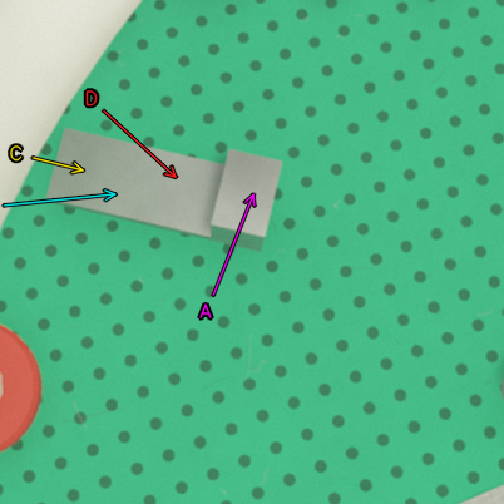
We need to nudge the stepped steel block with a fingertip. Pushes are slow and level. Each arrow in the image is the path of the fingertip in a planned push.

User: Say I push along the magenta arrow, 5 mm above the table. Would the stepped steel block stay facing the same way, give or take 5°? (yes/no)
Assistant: no
